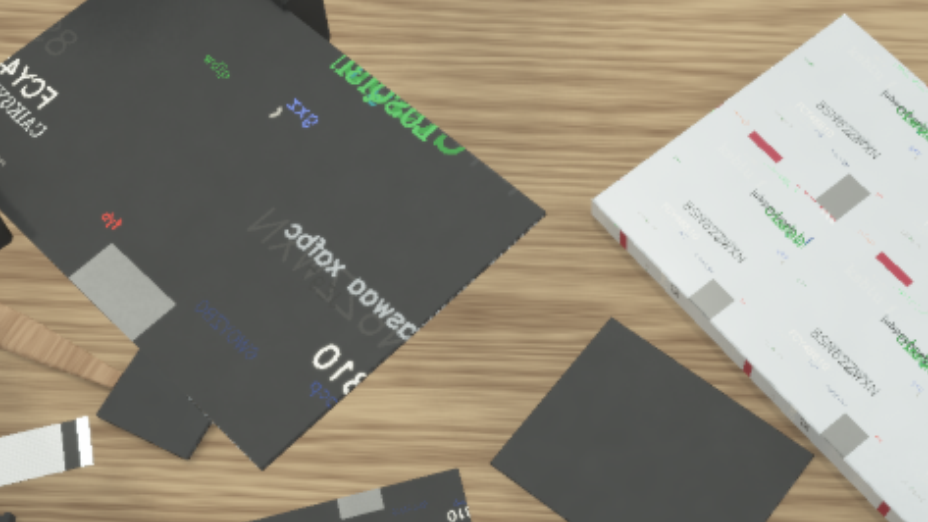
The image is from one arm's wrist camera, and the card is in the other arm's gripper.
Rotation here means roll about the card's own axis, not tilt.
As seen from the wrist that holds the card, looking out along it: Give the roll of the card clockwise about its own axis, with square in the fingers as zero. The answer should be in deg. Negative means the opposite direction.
+6
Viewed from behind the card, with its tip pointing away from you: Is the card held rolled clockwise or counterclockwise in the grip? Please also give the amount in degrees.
Clockwise, 6°
